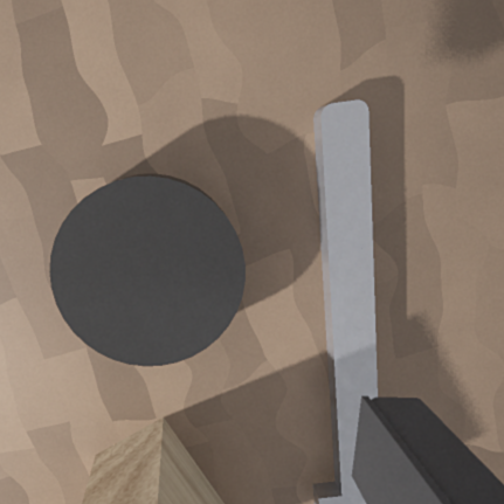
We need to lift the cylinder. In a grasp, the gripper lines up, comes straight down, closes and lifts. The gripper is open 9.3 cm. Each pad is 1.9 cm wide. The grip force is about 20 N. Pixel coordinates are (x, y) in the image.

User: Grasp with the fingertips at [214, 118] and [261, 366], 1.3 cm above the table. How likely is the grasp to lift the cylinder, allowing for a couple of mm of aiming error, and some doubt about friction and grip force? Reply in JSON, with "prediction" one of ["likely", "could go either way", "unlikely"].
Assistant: {"prediction": "unlikely"}
